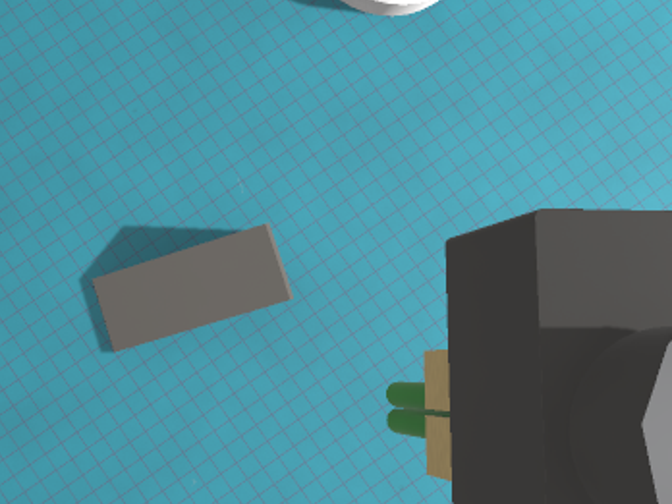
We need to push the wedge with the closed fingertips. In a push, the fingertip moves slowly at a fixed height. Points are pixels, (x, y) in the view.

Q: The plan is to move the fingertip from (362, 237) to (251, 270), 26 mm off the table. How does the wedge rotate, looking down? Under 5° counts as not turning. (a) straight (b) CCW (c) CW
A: a
